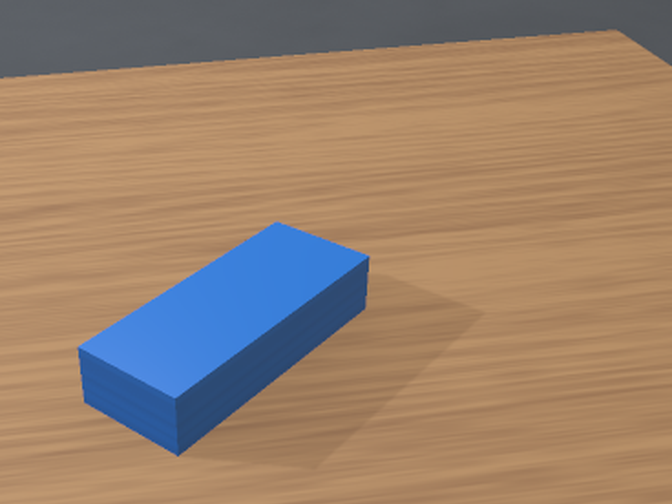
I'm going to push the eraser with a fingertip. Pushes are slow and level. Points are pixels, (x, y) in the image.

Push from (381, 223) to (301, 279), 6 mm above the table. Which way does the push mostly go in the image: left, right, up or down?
left

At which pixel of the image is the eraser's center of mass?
(232, 326)

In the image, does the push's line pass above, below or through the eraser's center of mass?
Through it

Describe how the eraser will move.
It slides along with almost no turn.
